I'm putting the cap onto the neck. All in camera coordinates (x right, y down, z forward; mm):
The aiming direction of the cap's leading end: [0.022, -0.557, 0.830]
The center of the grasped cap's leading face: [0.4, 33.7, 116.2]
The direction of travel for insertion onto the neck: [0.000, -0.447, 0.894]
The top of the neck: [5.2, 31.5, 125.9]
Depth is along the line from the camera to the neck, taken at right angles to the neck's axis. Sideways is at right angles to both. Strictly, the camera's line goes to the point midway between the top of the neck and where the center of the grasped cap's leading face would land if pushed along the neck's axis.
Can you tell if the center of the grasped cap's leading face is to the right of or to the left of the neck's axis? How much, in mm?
4.6 mm left
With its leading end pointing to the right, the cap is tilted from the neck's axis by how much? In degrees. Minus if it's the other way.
1.5
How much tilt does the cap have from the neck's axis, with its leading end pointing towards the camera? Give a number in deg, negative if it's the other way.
7.3
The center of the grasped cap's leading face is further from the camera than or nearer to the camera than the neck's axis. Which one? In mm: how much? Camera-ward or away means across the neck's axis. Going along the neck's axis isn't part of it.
2.6 mm nearer
